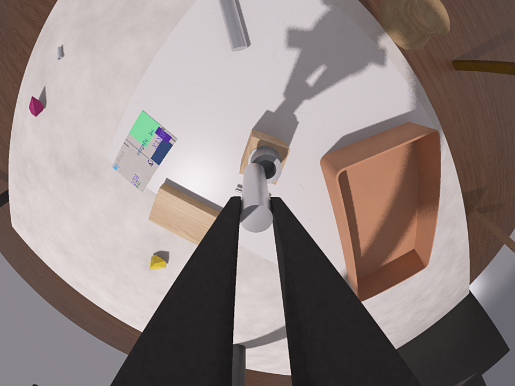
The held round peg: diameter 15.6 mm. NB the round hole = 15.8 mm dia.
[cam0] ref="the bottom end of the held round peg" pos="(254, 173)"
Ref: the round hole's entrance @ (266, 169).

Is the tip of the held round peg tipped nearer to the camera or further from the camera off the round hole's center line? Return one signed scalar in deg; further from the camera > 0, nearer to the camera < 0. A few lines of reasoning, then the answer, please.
Tip at (254, 173)
50 mm back along its center line: (255, 206)
If it were straight, that would be at (255, 206)
The difference has a component of 0.0 px nearer to the camera
At about 1.69 px/mm, that's 0.0 / 1.69 = 0.0 mm
Its back end leans asin(0.0 / 50) = 0° that way
Final answer: 0
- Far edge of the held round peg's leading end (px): (255, 182)
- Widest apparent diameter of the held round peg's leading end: 21 px
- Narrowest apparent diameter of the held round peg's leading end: 20 px
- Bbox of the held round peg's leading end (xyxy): [243, 163, 264, 182]
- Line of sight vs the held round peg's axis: 20°
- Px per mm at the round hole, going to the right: 1.3
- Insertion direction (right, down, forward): [-0.03, -0.42, 0.91]
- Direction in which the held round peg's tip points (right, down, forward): [-0.03, -0.42, 0.91]
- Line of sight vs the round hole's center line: 20°
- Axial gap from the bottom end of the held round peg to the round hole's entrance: 6.7 mm
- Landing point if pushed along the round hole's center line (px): (254, 170)
